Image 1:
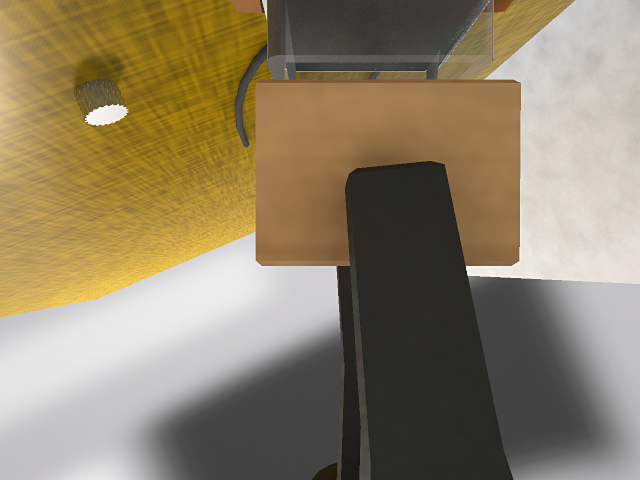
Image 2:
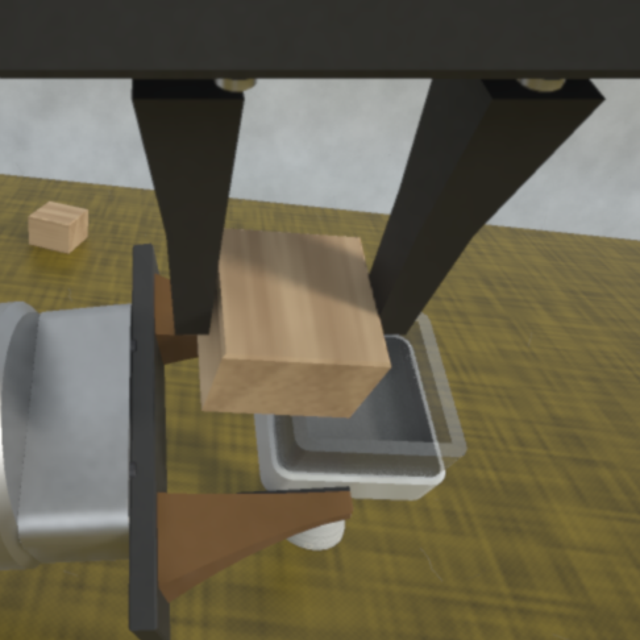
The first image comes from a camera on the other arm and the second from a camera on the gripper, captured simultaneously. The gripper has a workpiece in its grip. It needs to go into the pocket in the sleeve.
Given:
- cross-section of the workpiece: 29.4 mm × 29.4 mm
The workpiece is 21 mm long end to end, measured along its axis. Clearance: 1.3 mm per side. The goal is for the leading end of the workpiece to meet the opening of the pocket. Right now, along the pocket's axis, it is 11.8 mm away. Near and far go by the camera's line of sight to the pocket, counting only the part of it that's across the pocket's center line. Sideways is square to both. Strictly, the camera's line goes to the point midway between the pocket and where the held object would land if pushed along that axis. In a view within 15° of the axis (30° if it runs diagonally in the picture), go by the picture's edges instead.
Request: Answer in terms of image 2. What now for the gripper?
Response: Move the workpiece 20.3 mm right and 17.2 mm farther from the camera. Then push it straight in.
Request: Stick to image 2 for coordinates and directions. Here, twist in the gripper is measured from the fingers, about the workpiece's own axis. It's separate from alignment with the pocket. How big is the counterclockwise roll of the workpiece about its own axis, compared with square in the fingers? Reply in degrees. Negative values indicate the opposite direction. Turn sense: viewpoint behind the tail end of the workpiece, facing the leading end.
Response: 0.0
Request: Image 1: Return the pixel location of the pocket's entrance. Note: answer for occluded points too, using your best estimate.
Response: (368,93)
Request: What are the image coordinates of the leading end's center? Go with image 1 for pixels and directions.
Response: (371,114)
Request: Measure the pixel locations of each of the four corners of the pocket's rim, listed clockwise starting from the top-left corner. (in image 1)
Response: (285,62), (473,62), (426,114), (296,114)
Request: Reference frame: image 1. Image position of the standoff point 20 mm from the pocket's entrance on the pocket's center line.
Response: (368,190)
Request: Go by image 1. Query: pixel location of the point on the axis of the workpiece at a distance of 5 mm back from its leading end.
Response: (371,149)
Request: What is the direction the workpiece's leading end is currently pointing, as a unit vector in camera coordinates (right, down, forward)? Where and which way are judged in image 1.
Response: [0.00, -1.00, -0.02]
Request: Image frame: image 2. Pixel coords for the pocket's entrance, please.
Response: (367,375)
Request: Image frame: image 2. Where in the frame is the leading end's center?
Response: (267,351)
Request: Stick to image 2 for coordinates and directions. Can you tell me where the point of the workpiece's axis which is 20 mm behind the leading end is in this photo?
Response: (295,294)
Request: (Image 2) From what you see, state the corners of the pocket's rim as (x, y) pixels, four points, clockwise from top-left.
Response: (290,313), (418,321), (452,443), (308,437)
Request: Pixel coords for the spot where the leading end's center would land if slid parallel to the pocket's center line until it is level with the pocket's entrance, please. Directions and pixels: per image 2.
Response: (253,379)
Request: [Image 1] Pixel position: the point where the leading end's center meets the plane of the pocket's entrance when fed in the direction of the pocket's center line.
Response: (372,32)
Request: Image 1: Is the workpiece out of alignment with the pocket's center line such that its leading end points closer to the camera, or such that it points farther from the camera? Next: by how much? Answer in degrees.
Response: 0.0°
